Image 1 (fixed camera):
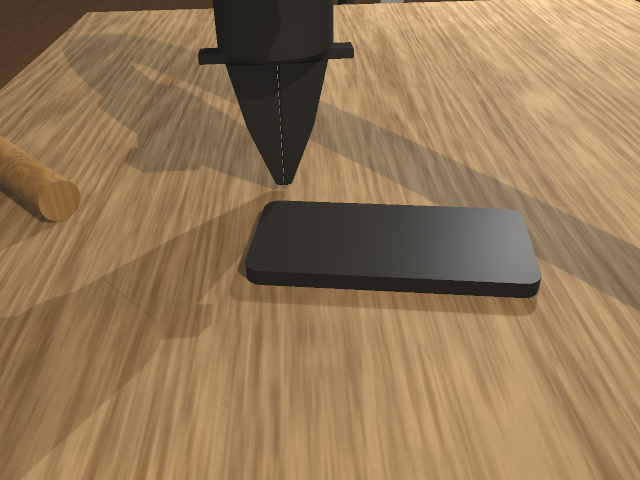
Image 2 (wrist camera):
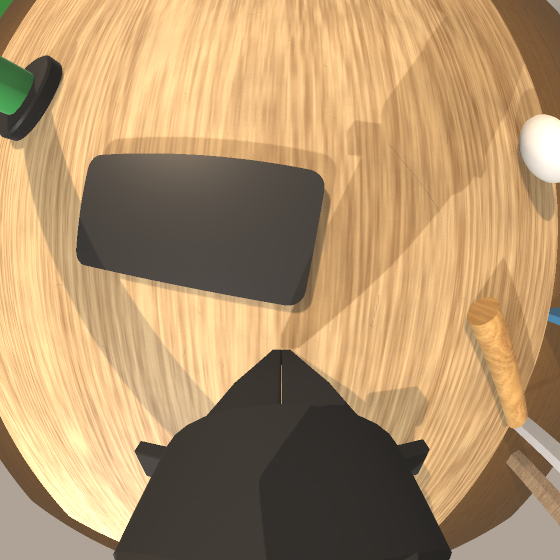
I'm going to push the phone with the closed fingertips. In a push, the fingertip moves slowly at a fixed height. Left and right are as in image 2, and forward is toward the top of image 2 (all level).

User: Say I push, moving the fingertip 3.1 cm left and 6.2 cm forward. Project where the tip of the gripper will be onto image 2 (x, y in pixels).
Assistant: [224, 245]

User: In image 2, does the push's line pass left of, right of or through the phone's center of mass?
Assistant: Right of it

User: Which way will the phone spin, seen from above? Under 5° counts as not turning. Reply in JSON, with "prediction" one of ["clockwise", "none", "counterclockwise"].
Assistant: {"prediction": "counterclockwise"}

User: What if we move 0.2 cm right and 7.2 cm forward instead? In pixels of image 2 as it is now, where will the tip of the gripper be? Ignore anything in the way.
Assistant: [285, 226]
